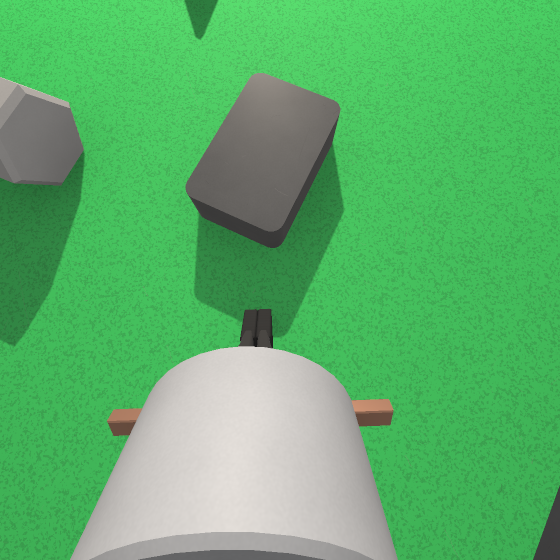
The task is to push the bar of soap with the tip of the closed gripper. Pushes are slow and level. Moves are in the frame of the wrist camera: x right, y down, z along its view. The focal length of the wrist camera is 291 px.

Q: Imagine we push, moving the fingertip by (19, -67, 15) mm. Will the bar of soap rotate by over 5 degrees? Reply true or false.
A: true

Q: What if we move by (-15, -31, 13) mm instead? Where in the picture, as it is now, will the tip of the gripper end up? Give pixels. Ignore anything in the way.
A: (235, 270)
